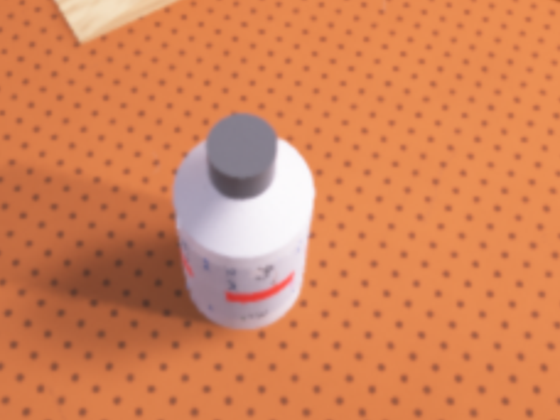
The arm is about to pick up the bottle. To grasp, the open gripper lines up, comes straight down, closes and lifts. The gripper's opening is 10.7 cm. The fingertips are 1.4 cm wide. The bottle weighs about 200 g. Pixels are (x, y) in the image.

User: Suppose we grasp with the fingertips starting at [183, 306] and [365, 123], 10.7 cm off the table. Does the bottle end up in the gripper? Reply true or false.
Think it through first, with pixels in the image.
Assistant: Way in: clear.
The fingers overlap it by 0.3 cm from their tips.
They meet a corner or a slope.
That's too steep for friction to hold.
Answer: false
